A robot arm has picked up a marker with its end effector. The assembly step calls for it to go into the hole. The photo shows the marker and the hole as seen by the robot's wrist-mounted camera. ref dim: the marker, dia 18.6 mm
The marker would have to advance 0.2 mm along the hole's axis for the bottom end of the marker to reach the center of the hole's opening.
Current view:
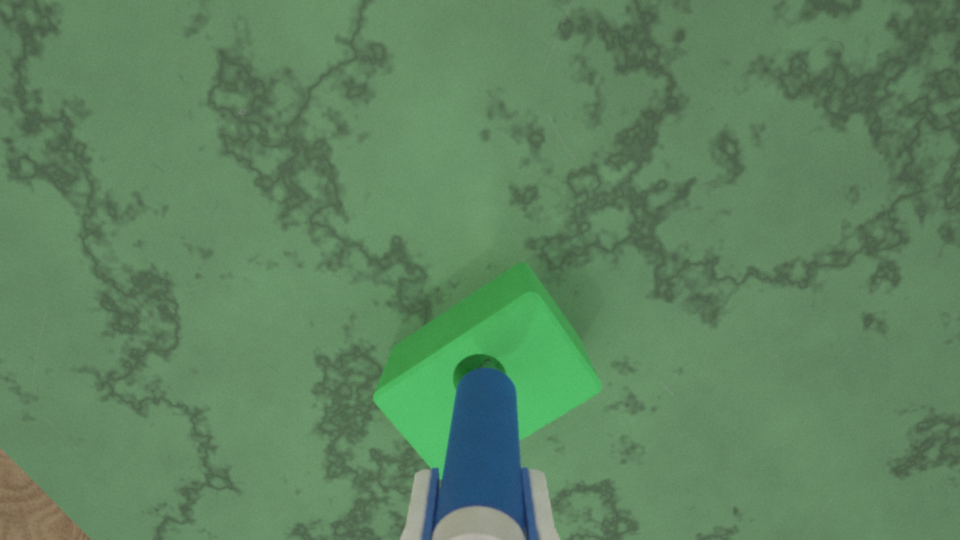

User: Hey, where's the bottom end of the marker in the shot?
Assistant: (487, 360)
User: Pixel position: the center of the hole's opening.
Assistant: (479, 378)
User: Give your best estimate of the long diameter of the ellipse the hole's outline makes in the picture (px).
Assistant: 54 px
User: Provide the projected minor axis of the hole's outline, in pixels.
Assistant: 48 px
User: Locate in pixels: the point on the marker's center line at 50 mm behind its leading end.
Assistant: (483, 453)
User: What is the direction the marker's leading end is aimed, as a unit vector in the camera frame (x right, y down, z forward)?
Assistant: [0.04, -0.29, 0.96]
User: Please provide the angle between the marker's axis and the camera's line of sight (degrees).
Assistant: 28 deg
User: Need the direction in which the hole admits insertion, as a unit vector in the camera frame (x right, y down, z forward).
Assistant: [0.00, -0.28, 0.96]
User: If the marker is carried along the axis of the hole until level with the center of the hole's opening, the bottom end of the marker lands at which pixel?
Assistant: (487, 360)
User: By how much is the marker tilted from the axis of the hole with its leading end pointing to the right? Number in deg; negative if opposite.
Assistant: 2
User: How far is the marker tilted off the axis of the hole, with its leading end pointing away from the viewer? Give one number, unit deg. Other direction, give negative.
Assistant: -1
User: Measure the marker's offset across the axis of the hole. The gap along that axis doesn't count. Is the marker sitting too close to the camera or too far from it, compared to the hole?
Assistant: Too close
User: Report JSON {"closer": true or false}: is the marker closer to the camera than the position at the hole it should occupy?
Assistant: {"closer": true}
